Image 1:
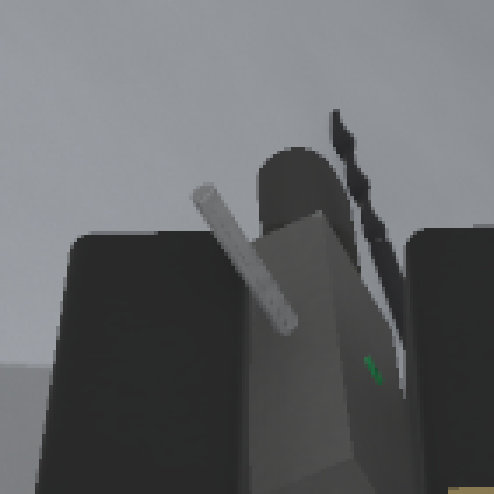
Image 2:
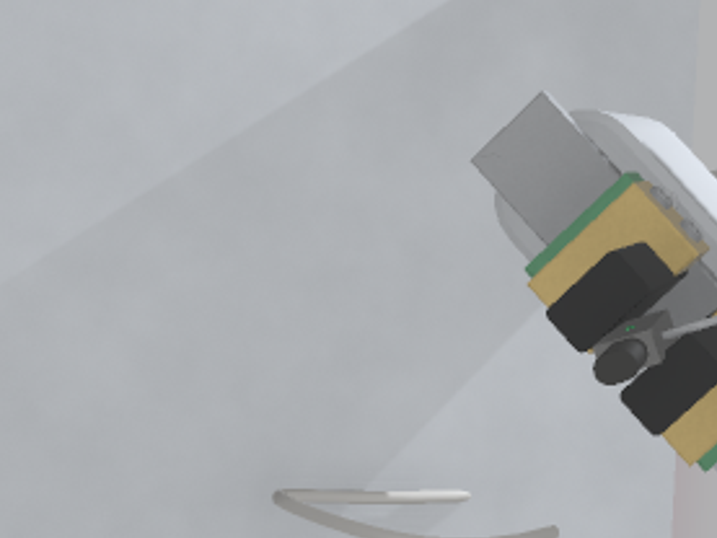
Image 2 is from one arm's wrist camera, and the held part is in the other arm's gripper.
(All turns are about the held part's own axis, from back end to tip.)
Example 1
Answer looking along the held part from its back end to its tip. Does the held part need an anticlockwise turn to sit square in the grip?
no

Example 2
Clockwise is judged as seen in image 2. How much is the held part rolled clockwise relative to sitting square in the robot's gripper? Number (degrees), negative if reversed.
25

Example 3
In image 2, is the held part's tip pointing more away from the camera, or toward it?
toward

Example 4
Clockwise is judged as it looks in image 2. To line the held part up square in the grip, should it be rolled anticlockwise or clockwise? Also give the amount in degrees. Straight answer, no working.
25° anticlockwise

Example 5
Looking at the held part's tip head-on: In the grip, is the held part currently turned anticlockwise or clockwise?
clockwise
